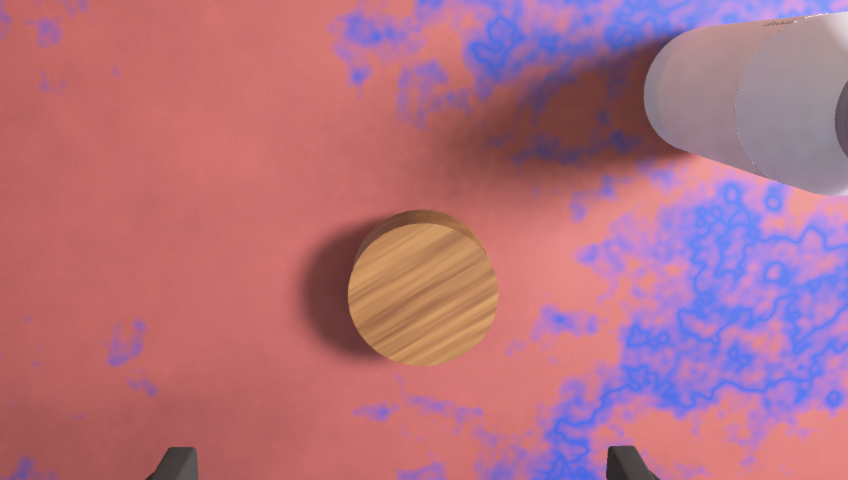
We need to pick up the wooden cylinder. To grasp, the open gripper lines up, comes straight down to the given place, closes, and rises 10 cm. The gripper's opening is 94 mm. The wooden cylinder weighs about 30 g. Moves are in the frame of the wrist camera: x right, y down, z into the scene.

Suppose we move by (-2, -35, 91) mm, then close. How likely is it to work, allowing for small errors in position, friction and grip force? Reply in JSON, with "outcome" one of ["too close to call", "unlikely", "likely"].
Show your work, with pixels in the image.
Open fingertips: (272, 283) and (534, 284)
Their height above the table: 16 mm
Way in: clear.
The fingers overlap it by 7 mm from their tips.
Width at the pads: 52 mm
Once gripped, the pads press on it head-on.
Weight: about 30 g
Center of mass: (422, 286), 2 mm horizontally from the middle of where it's gripped
The pads can hold that.
Answer: {"outcome": "likely"}

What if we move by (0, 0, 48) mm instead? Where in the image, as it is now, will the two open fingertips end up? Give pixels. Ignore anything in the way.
(249, 412) and (565, 412)

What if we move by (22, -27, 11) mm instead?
(300, 339) and (682, 339)

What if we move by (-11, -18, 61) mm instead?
(225, 346) and (523, 346)
